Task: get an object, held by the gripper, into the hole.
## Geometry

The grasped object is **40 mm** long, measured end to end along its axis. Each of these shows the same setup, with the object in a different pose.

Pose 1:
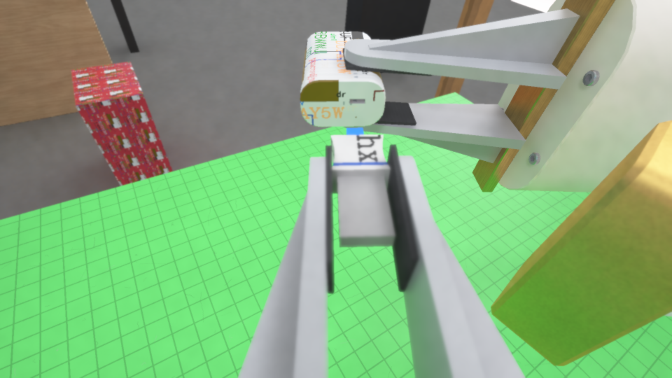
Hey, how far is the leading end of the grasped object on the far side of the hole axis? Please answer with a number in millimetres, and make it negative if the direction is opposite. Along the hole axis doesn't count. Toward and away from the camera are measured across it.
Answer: -3
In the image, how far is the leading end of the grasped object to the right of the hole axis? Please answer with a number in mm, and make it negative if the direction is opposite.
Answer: -2
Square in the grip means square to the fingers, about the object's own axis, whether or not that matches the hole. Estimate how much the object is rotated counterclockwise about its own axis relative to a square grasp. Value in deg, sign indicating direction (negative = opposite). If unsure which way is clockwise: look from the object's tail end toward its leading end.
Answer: 0
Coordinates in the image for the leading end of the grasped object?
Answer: [354, 129]
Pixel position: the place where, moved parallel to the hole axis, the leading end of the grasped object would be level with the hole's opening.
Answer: [350, 95]
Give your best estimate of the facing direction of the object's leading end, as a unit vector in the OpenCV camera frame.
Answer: [-0.03, -0.72, 0.69]
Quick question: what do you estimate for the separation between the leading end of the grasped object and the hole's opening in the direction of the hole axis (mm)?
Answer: 20

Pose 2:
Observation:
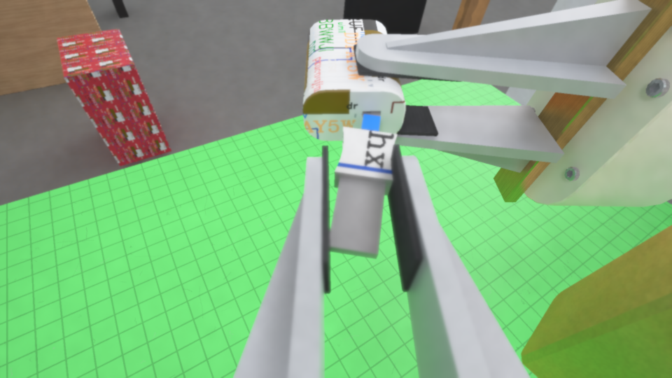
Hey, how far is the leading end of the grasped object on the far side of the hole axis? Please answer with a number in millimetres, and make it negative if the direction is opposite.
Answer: 0
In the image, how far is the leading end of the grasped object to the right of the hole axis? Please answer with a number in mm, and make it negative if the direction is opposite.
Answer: 0
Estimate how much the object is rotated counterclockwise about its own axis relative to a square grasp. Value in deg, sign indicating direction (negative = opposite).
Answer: 0
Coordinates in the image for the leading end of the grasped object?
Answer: [371, 116]
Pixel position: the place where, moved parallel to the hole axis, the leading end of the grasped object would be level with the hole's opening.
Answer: [371, 113]
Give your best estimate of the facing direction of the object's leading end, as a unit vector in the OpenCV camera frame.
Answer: [0.16, -0.88, 0.45]
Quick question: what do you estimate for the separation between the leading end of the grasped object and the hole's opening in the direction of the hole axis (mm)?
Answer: 1

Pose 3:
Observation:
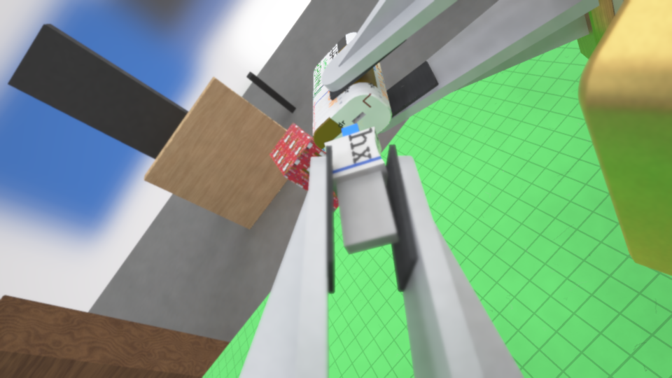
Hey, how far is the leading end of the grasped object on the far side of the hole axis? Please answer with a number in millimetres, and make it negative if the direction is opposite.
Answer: -8
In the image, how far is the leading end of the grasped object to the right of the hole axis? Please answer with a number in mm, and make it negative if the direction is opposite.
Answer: -3
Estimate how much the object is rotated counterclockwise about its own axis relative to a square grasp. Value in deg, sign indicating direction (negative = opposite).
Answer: 19
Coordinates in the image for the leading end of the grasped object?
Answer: [349, 127]
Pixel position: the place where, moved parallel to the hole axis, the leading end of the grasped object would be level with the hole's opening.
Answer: [346, 98]
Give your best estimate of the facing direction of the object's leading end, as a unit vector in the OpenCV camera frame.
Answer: [-0.09, -0.75, 0.65]
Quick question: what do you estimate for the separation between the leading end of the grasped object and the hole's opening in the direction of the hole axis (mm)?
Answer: 14

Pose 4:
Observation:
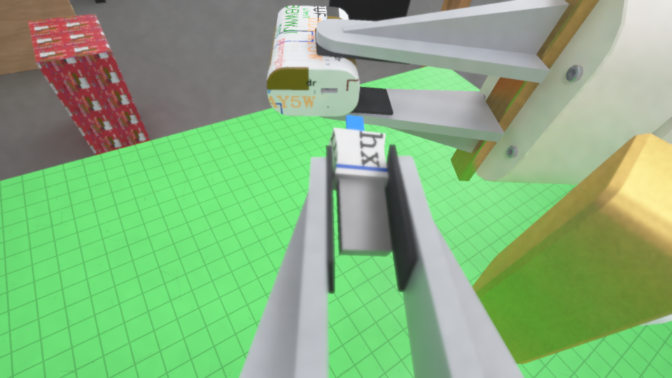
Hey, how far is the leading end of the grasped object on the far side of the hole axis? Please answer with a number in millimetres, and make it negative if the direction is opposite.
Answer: -1
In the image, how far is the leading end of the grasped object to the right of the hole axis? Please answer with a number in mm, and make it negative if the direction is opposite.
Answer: 7
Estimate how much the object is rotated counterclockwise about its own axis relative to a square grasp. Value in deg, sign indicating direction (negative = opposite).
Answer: -11
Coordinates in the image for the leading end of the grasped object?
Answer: [354, 117]
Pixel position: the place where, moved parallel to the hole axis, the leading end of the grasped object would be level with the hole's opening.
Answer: [350, 85]
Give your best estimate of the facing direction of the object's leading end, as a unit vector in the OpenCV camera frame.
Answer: [-0.04, -0.87, 0.48]
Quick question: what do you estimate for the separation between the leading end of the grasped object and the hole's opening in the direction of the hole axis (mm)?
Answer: 16

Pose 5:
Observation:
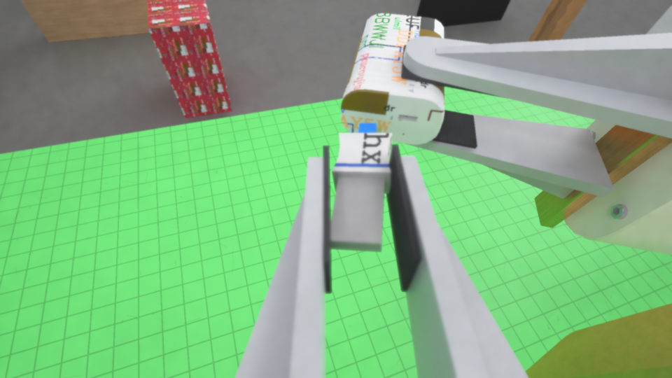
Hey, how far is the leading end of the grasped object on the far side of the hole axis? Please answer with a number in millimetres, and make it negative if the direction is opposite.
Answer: 2
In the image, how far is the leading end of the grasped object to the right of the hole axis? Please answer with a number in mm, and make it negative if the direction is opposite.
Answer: -11
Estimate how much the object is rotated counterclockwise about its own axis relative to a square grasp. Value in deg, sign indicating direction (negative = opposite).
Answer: 7
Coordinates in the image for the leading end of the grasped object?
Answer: [367, 124]
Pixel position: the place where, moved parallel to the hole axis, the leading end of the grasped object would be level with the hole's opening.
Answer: [369, 119]
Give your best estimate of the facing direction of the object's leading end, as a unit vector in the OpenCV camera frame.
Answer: [0.13, -0.78, 0.61]
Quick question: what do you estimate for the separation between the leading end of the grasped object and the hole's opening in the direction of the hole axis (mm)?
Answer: 2

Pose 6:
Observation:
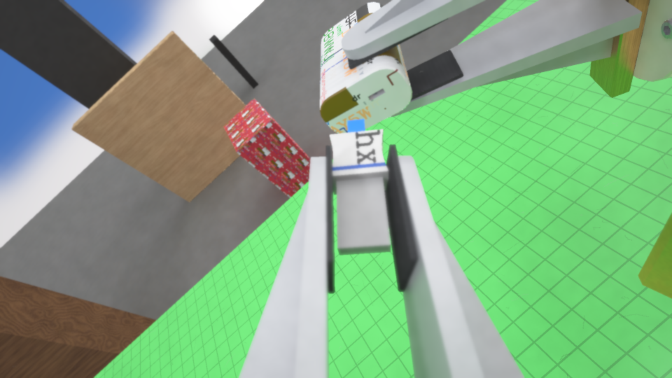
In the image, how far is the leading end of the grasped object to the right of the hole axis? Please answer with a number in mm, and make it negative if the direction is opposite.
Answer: -7
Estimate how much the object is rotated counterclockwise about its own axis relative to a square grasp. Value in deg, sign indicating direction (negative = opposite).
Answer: 8
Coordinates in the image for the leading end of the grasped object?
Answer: [355, 121]
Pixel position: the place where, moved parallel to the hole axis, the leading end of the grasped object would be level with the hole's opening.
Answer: [353, 96]
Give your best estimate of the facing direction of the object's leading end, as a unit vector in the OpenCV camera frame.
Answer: [-0.01, -0.83, 0.56]
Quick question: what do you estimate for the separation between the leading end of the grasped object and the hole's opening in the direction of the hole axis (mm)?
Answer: 12

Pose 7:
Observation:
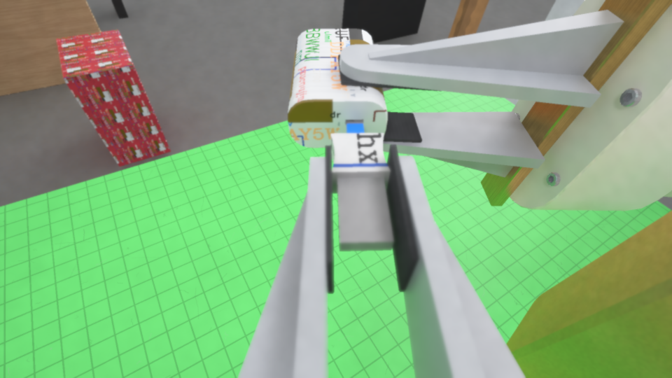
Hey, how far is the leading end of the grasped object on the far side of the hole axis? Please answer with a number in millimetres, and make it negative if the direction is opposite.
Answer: 0
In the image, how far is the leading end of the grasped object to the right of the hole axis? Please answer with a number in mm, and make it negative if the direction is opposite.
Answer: 0
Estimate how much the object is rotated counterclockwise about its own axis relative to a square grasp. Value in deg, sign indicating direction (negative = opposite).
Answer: 0
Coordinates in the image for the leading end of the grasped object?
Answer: [354, 125]
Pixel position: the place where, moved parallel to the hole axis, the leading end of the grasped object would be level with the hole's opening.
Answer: [354, 122]
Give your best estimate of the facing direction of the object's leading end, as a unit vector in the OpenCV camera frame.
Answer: [-0.03, -0.78, 0.62]
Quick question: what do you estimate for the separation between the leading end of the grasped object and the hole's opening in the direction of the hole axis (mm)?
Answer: 1
